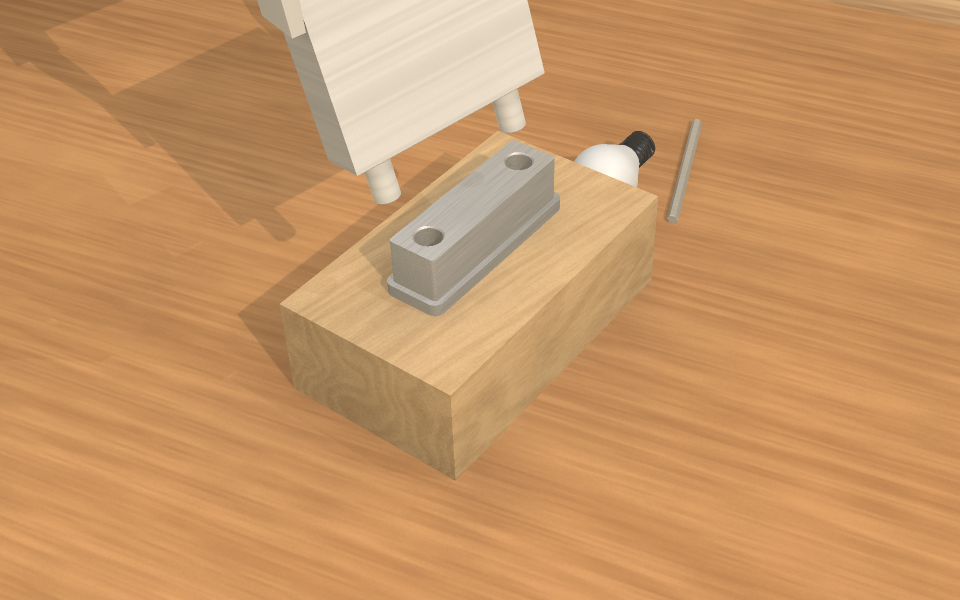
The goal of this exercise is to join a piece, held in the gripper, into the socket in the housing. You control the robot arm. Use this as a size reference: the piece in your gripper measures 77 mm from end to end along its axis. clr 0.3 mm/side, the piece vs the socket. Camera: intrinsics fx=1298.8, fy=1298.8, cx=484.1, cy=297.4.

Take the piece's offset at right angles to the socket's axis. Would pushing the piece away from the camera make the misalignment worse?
No
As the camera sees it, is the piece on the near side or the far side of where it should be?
the near side
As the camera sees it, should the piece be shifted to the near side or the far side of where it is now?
the far side
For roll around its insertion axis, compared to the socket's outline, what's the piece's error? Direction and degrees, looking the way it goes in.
Clockwise 16°
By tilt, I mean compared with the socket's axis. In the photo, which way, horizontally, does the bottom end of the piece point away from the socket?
Right
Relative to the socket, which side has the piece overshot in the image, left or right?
Left
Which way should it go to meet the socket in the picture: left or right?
Right
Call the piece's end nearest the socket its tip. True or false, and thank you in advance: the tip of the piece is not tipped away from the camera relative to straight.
True
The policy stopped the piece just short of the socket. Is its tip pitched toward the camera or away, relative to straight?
Its tip is pitched toward the camera.
